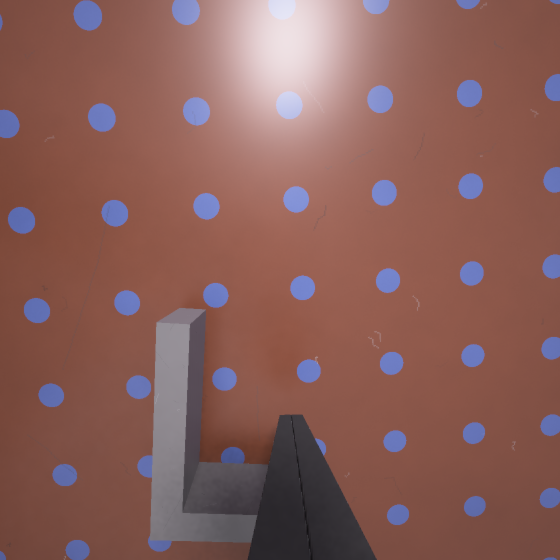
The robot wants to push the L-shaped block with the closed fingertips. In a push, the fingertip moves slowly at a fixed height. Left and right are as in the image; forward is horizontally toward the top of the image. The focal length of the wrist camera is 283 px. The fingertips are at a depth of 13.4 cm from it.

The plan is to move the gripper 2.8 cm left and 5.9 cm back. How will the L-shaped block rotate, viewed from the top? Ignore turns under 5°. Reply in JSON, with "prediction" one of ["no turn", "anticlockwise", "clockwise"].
{"prediction": "clockwise"}
